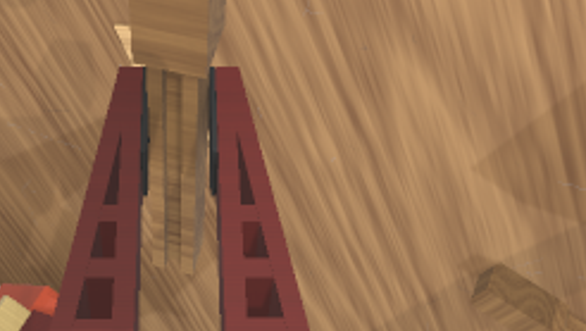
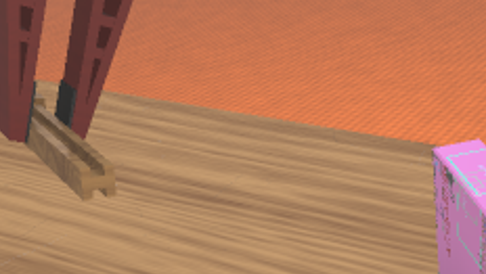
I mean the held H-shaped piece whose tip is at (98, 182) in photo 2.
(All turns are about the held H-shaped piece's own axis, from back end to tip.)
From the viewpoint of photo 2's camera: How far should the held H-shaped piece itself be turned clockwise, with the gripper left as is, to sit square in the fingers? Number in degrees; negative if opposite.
15.6
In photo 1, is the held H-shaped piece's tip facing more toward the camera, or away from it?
away
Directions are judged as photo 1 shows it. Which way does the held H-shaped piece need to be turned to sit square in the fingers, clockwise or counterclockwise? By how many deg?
counterclockwise, 15.6°
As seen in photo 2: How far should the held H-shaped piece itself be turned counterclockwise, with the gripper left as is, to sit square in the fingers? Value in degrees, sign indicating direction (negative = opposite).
-15.6
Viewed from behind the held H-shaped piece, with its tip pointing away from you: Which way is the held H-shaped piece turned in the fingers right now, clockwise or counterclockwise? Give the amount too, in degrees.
clockwise, 15.6°
